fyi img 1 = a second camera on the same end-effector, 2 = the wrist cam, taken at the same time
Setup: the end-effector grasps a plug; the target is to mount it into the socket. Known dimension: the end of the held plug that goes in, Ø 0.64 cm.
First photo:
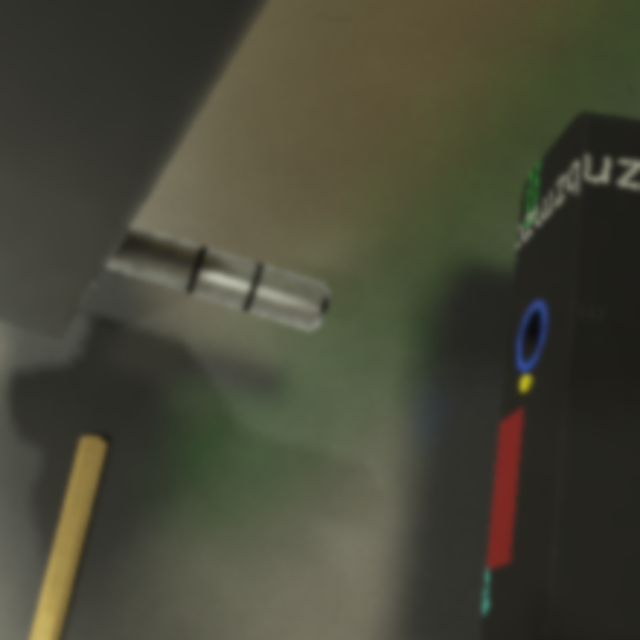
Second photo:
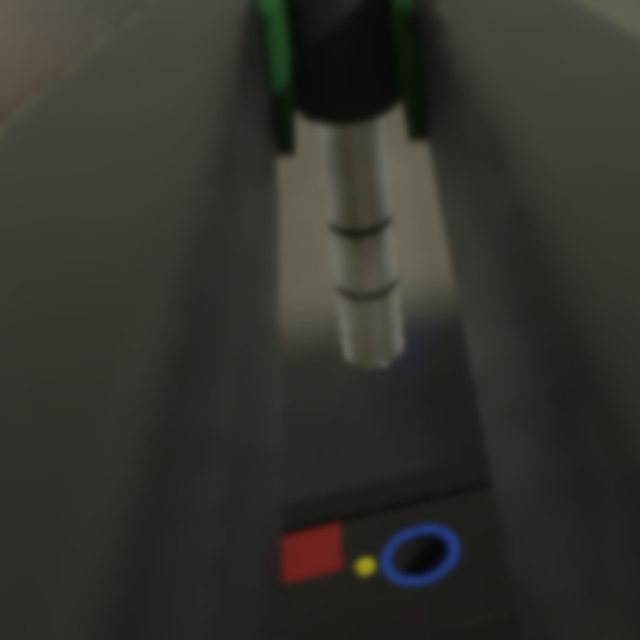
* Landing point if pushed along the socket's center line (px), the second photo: (418, 534)
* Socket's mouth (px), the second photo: (420, 554)
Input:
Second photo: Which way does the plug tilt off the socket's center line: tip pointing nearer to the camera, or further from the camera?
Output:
Further
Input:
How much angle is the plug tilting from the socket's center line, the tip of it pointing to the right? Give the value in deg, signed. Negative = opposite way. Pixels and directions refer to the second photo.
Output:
-7
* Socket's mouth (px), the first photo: (531, 336)
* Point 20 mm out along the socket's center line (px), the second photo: (383, 407)
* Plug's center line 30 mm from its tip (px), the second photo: (348, 103)
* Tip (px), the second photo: (374, 355)
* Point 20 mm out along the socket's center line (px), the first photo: (365, 307)
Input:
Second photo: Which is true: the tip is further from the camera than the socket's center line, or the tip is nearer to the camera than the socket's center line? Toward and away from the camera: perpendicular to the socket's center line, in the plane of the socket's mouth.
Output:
Further
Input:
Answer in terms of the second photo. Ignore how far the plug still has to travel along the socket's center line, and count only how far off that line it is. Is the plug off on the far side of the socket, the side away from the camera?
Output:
Yes
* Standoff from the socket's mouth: 24 mm
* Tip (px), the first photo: (324, 309)
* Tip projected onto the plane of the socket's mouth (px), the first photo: (521, 344)
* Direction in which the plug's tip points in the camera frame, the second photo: [0.06, 0.93, 0.37]
